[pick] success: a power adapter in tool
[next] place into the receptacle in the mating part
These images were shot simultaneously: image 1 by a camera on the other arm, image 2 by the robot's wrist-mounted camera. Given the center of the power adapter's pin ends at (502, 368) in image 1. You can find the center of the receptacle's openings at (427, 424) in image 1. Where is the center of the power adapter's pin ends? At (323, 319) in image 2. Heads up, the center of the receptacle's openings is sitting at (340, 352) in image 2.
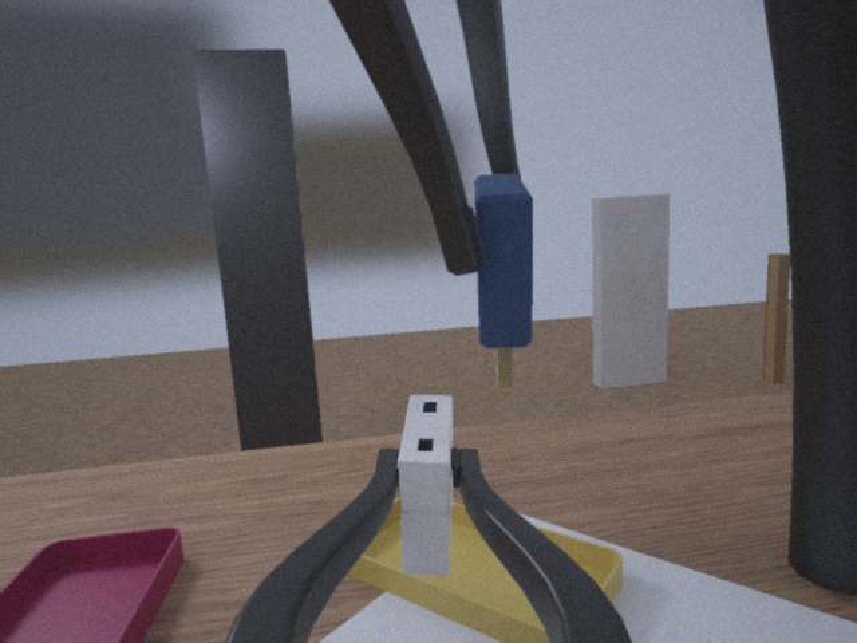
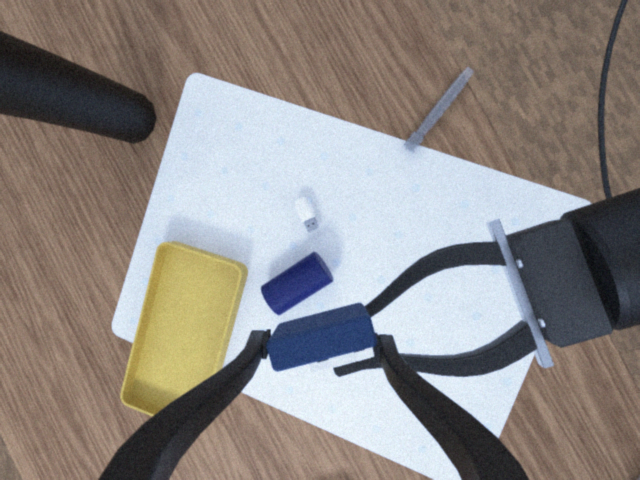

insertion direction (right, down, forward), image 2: [0.01, 0.06, 1.00]
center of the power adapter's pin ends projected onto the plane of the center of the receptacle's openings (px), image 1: (500, 420)
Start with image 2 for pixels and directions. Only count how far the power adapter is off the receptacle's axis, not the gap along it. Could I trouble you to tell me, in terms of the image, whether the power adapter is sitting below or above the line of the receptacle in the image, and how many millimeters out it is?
Above, 21.1 mm
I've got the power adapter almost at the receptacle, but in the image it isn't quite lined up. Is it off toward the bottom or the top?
top
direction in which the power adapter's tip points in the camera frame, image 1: [0.06, 0.94, 0.35]
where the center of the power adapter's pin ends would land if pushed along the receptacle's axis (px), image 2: (323, 315)
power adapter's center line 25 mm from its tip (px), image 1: (501, 290)
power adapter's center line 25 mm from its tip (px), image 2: (322, 329)
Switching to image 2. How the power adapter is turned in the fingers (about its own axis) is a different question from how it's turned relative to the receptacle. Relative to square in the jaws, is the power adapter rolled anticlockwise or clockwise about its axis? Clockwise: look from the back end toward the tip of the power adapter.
anticlockwise
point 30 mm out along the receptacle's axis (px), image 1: (426, 337)
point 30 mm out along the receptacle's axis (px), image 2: (342, 364)
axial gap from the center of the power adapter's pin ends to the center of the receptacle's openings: 18.3 mm
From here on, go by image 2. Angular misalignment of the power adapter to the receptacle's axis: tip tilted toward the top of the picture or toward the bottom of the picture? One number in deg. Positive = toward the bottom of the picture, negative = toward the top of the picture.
-3
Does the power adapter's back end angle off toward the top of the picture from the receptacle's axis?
no
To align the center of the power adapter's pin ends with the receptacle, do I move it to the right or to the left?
right
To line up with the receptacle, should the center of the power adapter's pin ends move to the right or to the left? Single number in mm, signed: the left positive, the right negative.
-9.8
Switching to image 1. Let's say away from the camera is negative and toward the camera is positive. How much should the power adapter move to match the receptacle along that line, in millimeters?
+4.0 mm
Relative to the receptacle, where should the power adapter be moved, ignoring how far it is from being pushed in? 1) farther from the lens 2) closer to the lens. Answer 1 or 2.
2
